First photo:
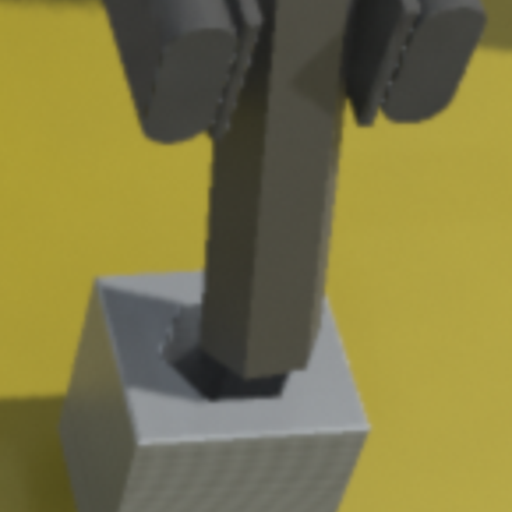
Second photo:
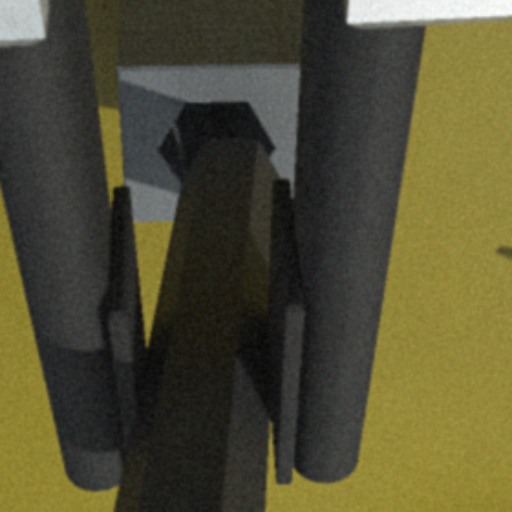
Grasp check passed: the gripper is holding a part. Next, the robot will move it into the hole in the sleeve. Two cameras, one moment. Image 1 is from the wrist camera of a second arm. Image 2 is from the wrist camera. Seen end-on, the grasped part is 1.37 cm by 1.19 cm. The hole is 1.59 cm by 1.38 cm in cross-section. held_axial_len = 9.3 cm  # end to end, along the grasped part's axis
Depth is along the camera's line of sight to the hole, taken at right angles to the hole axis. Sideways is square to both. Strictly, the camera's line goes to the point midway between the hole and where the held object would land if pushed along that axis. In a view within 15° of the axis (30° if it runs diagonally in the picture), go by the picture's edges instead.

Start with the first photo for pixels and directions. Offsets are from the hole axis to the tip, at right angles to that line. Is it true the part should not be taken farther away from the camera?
No
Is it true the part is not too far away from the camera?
Yes
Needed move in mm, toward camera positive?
-0.8 mm
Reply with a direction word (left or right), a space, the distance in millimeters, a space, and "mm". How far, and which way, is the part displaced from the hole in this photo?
right 2.7 mm
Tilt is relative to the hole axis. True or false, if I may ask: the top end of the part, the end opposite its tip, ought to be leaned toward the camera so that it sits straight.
True
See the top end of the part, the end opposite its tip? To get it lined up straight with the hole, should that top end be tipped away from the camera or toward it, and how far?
Toward the camera, 4.6 degrees.
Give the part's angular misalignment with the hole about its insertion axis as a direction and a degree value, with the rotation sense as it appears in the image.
anticlockwise 2.0 deg
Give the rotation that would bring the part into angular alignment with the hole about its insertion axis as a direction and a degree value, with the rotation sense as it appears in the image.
clockwise 2.0 deg
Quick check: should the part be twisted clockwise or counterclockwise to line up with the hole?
clockwise
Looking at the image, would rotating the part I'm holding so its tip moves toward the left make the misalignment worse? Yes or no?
No
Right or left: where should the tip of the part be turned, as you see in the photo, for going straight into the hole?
left
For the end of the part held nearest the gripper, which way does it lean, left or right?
left
